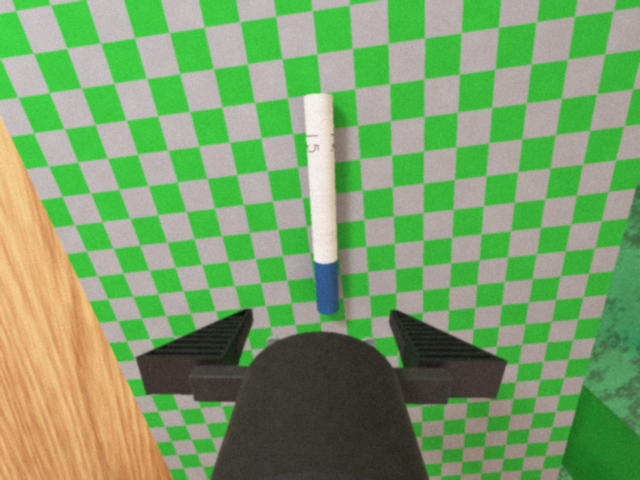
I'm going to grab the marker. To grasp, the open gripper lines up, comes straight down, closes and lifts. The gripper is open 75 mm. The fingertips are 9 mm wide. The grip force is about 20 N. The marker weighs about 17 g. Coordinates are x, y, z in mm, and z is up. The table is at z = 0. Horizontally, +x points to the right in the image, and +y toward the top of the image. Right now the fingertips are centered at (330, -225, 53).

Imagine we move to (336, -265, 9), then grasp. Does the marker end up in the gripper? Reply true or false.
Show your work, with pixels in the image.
Open fingertips: (280, 325) and (380, 326)
Their height above the table: 9 mm
Way in: clear.
Between the pads: nothing. They close 10 mm to the side of it.
Answer: false

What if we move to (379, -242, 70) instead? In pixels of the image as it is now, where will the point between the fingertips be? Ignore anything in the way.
(417, 363)

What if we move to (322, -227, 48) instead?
(308, 312)

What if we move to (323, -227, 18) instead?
(311, 286)

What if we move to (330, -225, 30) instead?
(321, 293)
